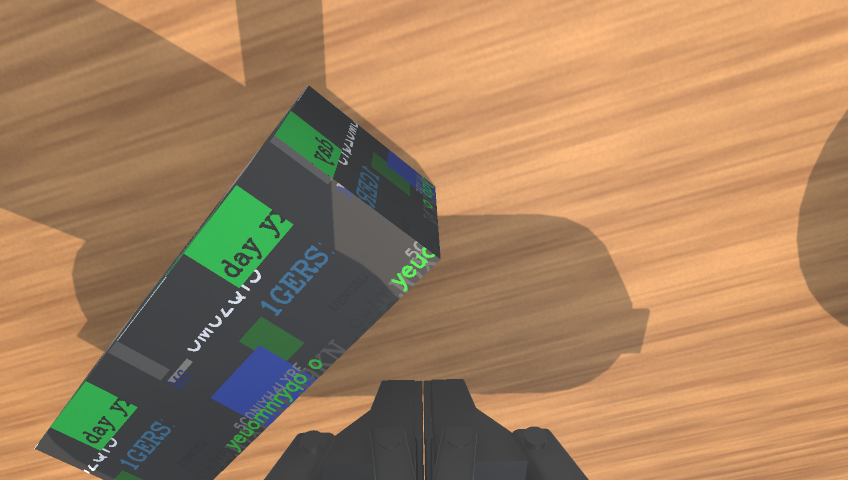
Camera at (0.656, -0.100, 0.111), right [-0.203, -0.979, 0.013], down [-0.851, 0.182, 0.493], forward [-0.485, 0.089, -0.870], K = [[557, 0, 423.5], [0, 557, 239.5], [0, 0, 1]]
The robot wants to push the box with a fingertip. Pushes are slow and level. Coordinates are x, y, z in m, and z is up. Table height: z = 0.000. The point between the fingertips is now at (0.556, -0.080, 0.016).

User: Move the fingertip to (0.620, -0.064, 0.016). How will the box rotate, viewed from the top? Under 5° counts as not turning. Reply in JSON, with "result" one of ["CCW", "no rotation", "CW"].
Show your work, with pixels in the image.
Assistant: The push goes from (423, 415) to (265, 185).
In the image, it goes mostly up.
The center of mass is at (238, 314).
The push's line passes right of the center of mass.
Pushing up, right of the center of mass, turns it counterclockwise.
Answer: {"result": "CCW"}

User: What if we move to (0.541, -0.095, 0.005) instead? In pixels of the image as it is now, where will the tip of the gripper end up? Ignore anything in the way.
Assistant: (489, 413)

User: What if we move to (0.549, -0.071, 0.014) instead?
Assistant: (392, 437)

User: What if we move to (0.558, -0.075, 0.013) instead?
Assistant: (399, 402)

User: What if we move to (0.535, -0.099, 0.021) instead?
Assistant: (517, 479)

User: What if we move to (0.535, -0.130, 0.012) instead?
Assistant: (629, 429)
